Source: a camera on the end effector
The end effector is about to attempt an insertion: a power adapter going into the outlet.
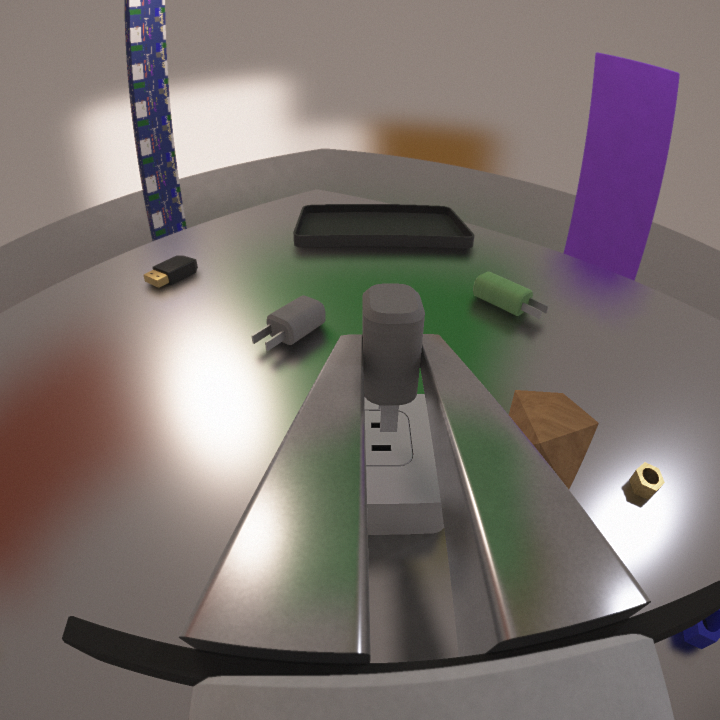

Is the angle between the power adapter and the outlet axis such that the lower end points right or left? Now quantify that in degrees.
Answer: right, 1 deg
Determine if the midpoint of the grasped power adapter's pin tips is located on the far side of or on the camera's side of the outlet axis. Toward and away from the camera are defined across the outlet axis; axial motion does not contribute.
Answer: camera's side
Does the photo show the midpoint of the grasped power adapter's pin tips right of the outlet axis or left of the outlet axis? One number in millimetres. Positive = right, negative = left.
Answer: 2.1
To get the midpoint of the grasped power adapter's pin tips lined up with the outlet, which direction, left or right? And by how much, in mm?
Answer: left, 2.1 mm
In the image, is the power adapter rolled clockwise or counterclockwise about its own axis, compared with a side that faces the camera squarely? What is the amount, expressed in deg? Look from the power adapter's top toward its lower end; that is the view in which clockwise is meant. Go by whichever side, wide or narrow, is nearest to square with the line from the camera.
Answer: counterclockwise, 5 deg
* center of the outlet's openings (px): (380, 436)
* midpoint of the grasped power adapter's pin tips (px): (387, 419)
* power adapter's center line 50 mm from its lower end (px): (392, 303)
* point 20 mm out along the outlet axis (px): (383, 401)
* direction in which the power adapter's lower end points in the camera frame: [0.01, 0.81, 0.59]
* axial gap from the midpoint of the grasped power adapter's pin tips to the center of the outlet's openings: 12.2 mm
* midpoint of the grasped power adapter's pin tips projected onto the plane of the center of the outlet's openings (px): (385, 439)
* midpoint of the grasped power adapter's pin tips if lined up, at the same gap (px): (382, 415)
